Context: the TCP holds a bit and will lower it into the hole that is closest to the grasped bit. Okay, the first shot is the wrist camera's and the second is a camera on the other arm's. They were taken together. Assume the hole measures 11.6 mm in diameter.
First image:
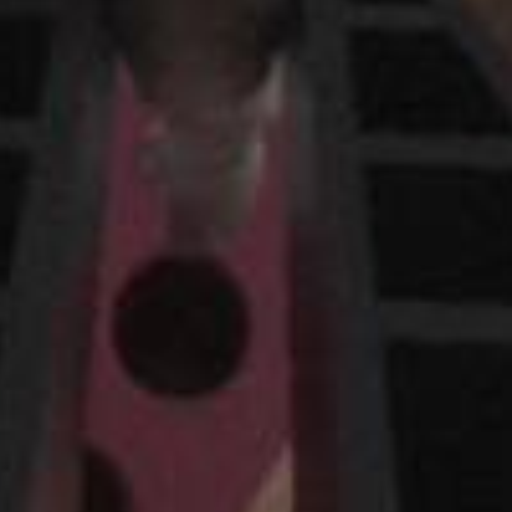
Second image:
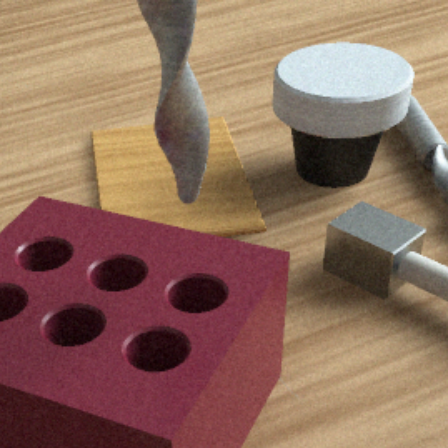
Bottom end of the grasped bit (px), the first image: (195, 196)
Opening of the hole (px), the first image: (177, 324)
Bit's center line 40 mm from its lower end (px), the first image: (199, 54)
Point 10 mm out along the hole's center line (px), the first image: (187, 295)
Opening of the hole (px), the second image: (196, 292)
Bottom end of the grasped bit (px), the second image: (188, 188)
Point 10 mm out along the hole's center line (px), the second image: (195, 250)
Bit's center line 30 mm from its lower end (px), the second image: (169, 26)
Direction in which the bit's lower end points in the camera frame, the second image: [0.13, 0.64, 0.76]
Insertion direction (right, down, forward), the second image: [0.06, 0.70, 0.71]
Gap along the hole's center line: 20.3 mm
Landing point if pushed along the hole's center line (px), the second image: (191, 277)
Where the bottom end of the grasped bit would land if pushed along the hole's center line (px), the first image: (174, 263)

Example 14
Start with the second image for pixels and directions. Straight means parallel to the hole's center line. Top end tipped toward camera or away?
toward

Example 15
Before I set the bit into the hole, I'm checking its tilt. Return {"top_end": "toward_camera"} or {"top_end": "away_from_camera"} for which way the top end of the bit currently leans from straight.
{"top_end": "toward_camera"}

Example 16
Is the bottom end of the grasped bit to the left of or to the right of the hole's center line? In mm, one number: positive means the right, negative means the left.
-0.9

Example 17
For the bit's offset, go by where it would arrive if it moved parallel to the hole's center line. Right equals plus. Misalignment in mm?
-0.9 mm

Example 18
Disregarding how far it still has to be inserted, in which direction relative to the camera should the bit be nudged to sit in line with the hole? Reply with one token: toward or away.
toward

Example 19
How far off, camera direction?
4.8 mm too far from the camera.

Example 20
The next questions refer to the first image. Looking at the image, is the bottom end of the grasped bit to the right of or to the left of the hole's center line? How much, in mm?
Left, 0.3 mm
